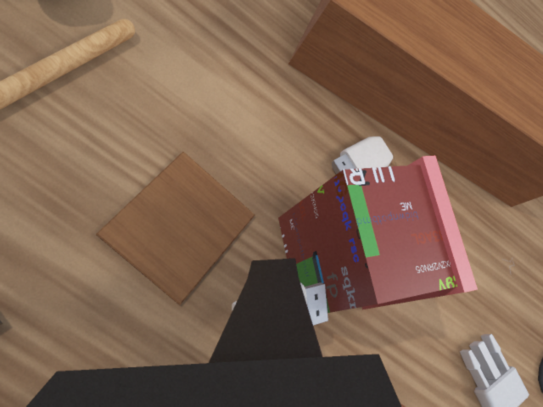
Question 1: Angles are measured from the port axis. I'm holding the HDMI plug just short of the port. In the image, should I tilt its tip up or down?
Down
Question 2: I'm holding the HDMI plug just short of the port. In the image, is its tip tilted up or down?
Up
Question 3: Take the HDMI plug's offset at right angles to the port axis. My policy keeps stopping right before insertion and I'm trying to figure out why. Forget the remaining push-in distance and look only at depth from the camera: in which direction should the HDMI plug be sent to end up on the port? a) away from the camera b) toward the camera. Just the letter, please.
a
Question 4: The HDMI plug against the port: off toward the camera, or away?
toward the camera
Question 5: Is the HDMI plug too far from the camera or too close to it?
Too close to the camera, by 5.9 mm.
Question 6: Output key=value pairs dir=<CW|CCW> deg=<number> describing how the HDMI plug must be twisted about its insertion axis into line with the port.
dir=CCW deg=22
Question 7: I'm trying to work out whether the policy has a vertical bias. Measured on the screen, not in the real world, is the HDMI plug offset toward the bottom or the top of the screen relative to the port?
Bottom
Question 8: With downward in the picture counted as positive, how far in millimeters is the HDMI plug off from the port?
+11.9 mm
